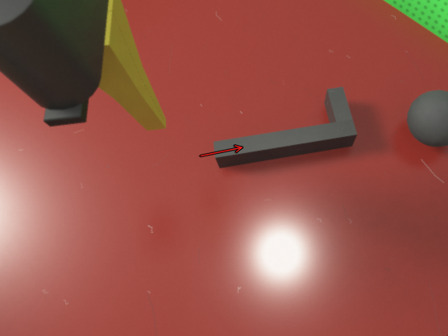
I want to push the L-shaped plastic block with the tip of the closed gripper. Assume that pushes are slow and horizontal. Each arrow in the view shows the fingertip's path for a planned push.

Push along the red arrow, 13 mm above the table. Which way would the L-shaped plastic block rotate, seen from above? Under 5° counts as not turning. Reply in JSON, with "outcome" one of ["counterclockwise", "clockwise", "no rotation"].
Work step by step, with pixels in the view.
The push goes from [200, 155] to [241, 147].
In the view, it goes mostly right.
The center of mass is at [297, 136].
The push's line passes through the center of mass.
Pushing right, through the center of mass, slides it with almost no turn.
Answer: {"outcome": "no rotation"}
